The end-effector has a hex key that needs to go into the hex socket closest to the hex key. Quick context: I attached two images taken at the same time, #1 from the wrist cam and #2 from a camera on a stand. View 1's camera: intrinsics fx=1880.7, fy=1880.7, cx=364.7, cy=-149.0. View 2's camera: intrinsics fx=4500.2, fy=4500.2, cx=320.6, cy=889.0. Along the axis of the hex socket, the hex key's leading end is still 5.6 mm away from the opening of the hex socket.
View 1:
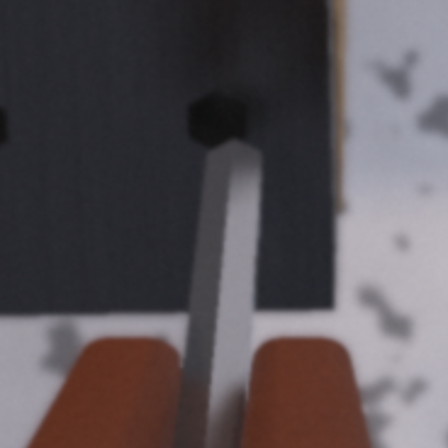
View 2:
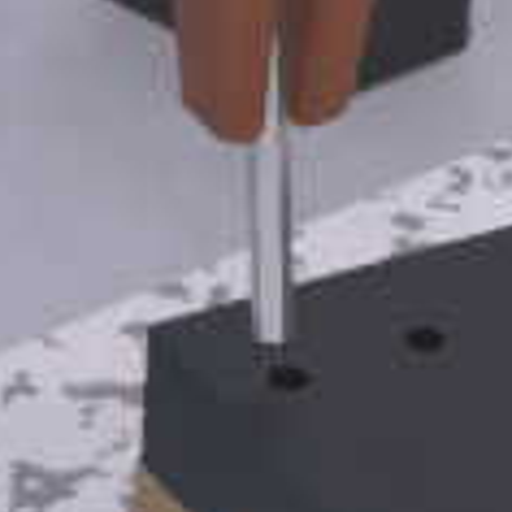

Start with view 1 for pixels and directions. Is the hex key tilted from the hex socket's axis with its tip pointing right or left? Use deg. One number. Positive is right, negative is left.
-2

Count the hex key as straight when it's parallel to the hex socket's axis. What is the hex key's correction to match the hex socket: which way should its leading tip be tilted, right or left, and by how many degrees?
Right, 2 degrees

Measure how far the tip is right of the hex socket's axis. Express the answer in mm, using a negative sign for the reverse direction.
2.0

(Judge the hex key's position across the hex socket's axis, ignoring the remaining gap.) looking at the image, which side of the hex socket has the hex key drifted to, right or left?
right

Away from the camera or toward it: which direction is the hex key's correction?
Toward the camera.

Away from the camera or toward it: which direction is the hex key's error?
Away from the camera.

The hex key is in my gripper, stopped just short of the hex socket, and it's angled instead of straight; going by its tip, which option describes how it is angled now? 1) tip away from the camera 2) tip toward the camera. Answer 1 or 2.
2

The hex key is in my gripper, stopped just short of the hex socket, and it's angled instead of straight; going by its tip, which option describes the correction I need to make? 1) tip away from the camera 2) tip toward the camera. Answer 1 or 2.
1

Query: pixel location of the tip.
(235, 164)

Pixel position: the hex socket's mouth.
(217, 121)

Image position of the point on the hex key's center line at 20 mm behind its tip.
(220, 323)

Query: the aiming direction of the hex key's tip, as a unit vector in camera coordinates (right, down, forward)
[-0.02, -0.38, 0.92]

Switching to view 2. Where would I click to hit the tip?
(272, 336)

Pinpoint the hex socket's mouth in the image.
(287, 378)

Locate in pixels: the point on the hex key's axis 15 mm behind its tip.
(269, 218)

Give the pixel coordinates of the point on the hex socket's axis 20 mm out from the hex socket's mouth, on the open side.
(300, 232)

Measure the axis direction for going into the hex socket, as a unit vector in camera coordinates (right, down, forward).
[-0.08, 0.76, 0.65]

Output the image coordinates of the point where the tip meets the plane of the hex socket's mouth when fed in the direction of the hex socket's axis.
(269, 376)

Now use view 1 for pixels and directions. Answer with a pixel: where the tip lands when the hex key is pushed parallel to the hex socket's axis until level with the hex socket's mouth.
(239, 136)
